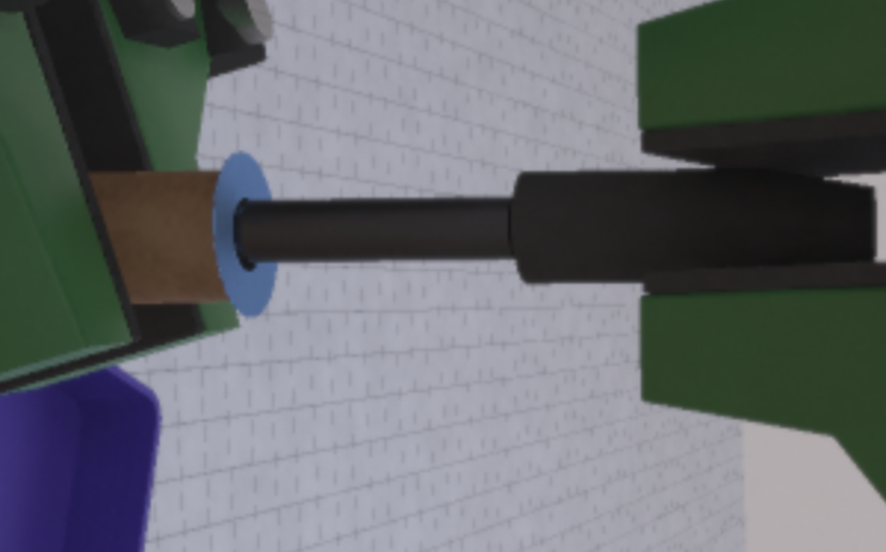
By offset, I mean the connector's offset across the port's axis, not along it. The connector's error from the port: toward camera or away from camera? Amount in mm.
Toward camera, 2.1 mm.

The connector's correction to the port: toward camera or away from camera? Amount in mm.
Away from camera, 2.1 mm.

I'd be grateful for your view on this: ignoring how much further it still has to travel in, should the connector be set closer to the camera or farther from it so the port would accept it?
farther
